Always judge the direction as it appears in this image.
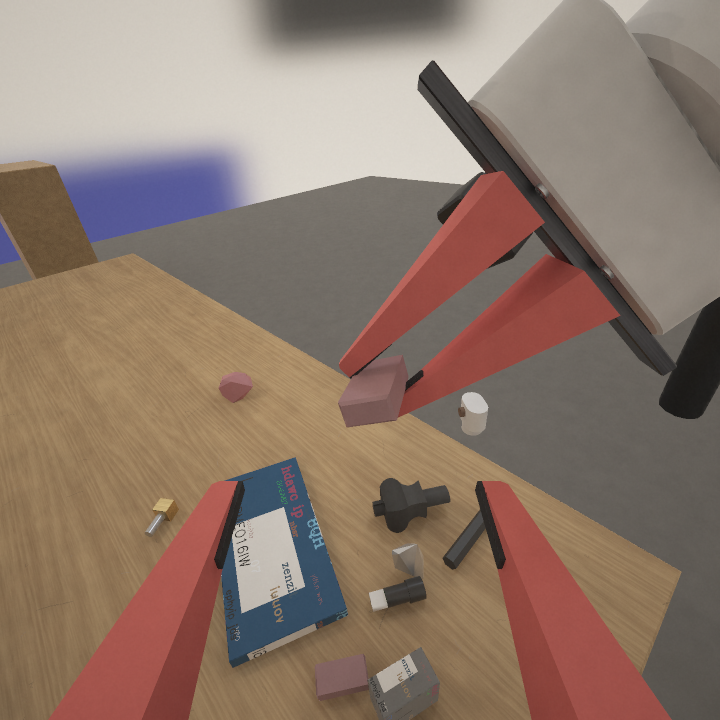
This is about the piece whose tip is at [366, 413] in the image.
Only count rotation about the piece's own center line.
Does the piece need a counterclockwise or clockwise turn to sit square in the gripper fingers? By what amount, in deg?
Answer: Counterclockwise, 28.0 degrees
